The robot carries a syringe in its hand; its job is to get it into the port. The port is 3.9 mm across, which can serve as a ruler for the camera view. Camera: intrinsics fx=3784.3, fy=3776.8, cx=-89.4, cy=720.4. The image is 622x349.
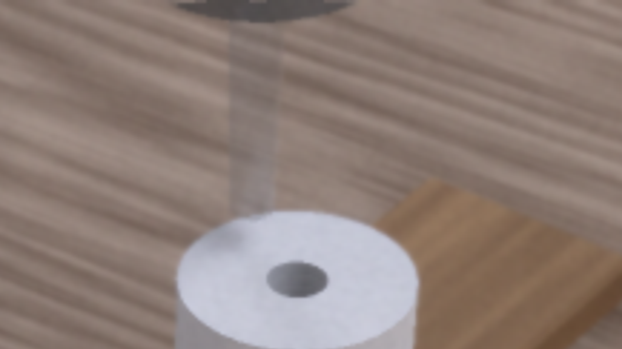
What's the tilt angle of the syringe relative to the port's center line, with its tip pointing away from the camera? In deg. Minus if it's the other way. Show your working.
If it were straight, the syringe would be seen about 56° from end-on
It's seen about 54° from end-on
Its upper end leans 56 - 54 = 2° closer to the camera, so its tip points farther from the camera
Answer: 2

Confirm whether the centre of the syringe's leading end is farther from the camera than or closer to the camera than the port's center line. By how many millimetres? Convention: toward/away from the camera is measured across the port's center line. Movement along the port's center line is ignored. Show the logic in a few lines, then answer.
Tip at (251, 208), port at (297, 279)
Gap along the axis ≈ 2.8 mm
Pushed straight in, it lands at (250, 243)
Its miss has a component of 34.6 px farther from the camera
Scale that way ≈ 9.0 px/mm
Offset = 34.6 / 9.0 = 3.8 mm
Answer: farther, 3.8 mm

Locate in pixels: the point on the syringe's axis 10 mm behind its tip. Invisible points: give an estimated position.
(255, 77)

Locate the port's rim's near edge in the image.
(296, 297)

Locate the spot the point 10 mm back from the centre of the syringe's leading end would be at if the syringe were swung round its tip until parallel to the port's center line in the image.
(256, 74)

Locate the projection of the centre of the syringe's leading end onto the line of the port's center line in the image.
(299, 244)
